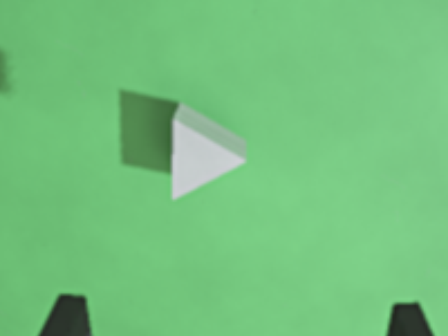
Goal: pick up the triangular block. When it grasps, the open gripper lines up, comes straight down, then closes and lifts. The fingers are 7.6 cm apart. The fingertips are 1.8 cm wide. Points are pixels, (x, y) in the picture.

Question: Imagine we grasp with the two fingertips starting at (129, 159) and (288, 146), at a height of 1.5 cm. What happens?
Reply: It's held firmly, and lifts cleanly.
